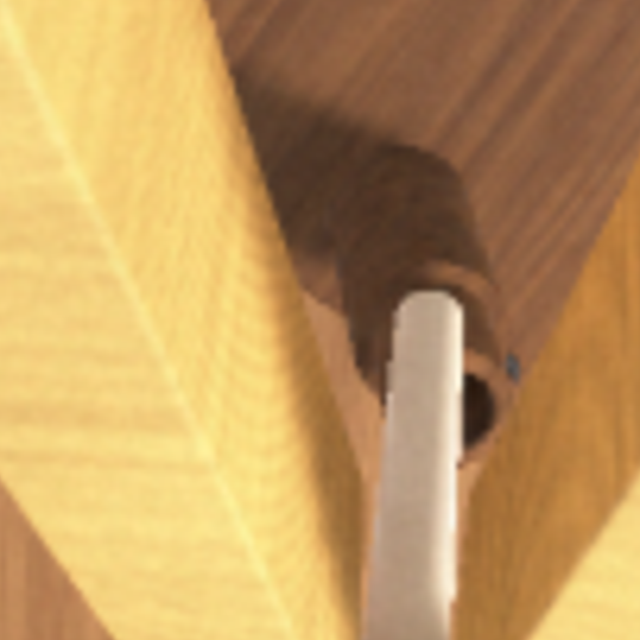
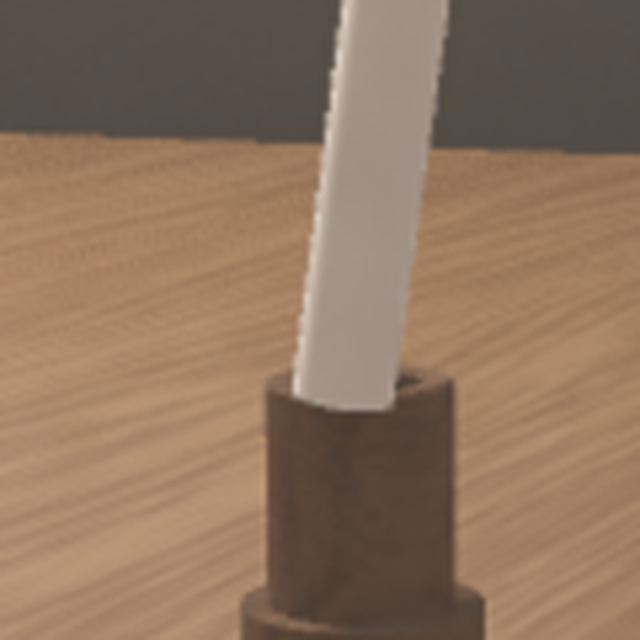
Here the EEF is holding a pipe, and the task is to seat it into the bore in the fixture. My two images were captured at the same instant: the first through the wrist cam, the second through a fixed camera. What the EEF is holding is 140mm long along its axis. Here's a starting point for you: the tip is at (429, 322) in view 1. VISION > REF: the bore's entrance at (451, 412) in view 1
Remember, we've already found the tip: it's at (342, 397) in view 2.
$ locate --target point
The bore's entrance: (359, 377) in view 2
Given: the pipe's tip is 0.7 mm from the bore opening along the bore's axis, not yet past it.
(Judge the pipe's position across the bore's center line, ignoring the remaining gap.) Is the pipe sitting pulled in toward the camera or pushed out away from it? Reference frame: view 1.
Pulled in toward the camera, 11 mm.
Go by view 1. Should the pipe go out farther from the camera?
Yes
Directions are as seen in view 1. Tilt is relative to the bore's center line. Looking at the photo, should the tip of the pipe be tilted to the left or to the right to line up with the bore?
To the left.
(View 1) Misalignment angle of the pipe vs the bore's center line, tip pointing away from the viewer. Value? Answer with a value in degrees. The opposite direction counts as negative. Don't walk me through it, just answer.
3
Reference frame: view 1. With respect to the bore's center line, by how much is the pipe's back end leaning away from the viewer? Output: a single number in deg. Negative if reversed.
-3
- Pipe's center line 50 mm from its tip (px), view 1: (409, 598)
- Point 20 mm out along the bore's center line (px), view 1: (478, 513)
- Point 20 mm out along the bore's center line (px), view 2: (356, 96)
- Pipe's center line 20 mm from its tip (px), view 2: (382, 105)
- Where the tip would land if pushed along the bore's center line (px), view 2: (342, 406)
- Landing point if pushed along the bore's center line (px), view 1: (428, 319)
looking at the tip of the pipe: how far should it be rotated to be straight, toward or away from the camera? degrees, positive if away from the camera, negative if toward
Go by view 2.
-3°
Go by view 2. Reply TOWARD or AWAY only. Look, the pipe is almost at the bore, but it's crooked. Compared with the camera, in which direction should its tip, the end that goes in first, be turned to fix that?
TOWARD
